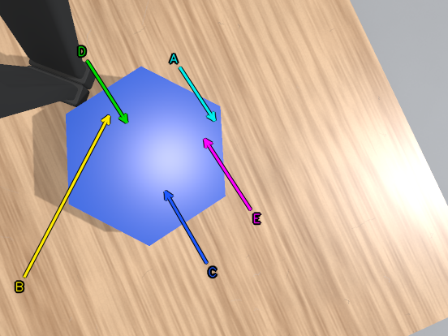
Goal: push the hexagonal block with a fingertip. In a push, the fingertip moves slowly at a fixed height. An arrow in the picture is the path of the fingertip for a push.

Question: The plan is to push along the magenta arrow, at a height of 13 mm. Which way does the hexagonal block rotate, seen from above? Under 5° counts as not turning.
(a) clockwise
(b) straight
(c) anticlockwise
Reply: c
